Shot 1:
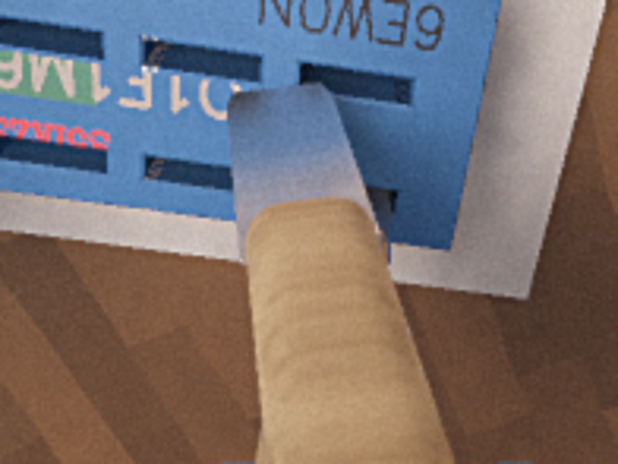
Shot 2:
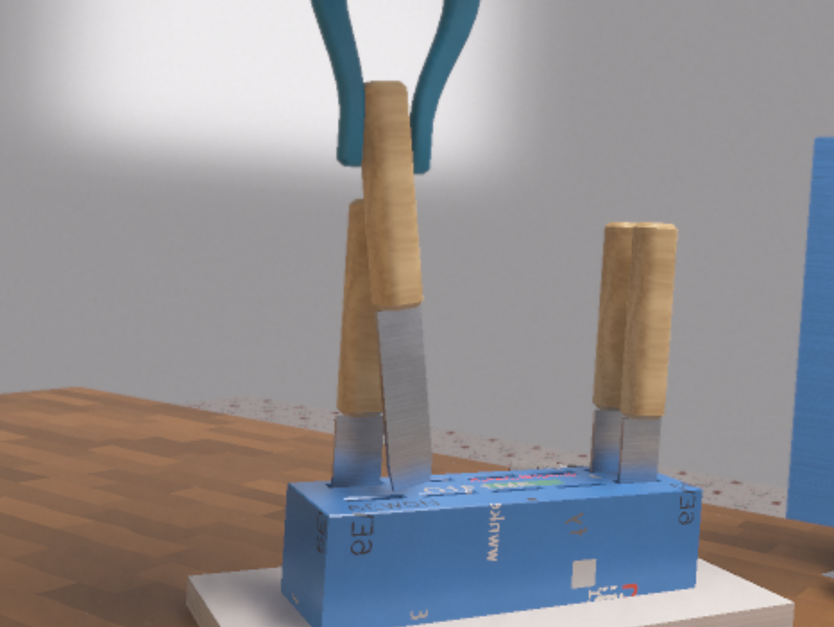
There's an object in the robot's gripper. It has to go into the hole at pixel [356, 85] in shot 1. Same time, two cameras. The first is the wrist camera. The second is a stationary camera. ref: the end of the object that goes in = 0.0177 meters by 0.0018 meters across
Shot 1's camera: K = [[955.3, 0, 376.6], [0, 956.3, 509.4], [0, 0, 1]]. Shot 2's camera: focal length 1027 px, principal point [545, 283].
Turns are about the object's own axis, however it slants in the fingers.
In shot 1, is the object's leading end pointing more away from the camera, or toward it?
away
